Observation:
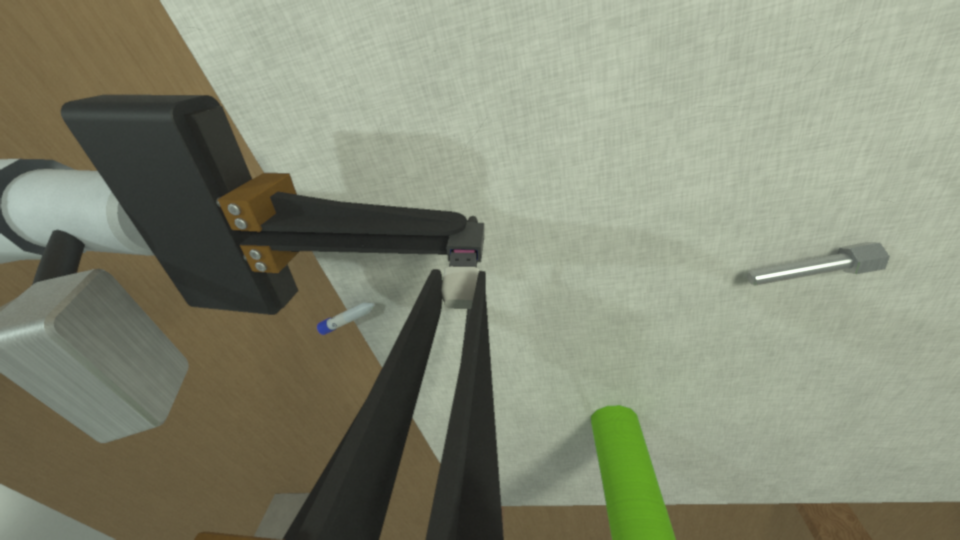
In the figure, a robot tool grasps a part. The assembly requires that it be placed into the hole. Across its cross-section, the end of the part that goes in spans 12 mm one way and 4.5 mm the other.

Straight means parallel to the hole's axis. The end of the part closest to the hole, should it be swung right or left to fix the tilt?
It should be swung right.

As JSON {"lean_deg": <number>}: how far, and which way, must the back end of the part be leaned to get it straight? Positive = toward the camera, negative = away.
{"lean_deg": 2}
